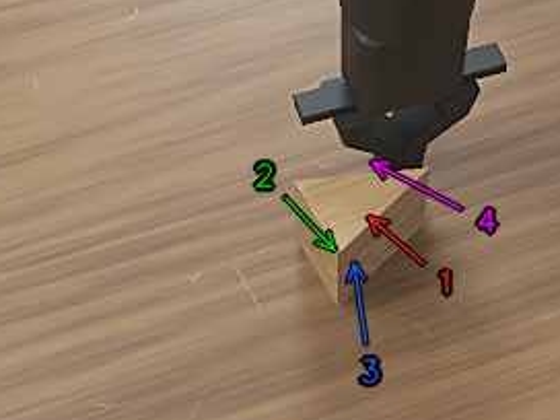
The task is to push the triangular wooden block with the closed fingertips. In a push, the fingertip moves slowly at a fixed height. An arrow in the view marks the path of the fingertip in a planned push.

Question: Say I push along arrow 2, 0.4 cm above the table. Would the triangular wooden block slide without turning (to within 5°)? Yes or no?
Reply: No
